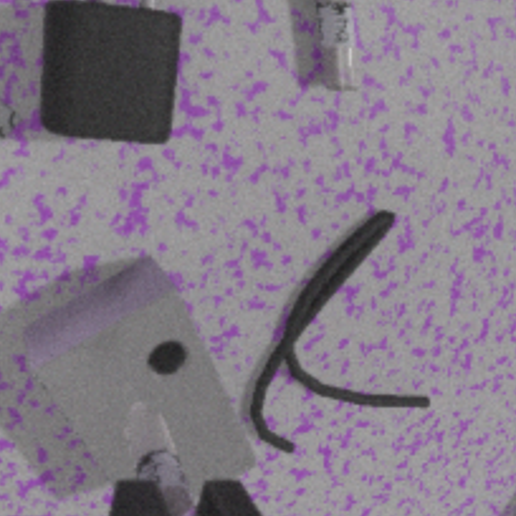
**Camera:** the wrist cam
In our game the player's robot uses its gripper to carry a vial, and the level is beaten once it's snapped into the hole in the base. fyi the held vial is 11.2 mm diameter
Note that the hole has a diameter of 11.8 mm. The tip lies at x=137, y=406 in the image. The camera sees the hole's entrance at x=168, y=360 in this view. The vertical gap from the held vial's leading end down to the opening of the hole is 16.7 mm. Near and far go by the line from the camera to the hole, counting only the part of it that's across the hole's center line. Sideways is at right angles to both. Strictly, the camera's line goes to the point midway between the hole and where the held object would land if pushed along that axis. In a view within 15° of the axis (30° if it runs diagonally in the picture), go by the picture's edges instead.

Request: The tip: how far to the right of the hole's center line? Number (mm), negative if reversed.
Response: -14.6
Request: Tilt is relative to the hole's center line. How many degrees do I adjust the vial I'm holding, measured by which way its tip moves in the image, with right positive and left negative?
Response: -3°
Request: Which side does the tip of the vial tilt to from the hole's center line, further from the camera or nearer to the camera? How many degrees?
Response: Further, 3 degrees
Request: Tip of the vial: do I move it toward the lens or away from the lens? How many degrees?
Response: Toward the lens, 3°
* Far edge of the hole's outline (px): x=175, y=374
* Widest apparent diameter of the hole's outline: 38 px
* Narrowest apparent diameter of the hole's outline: 32 px
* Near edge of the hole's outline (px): x=161, y=346
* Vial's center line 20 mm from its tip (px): x=151, y=448
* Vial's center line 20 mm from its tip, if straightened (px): x=156, y=450
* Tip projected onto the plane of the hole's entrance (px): x=122, y=375
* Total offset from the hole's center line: 15.0 mm
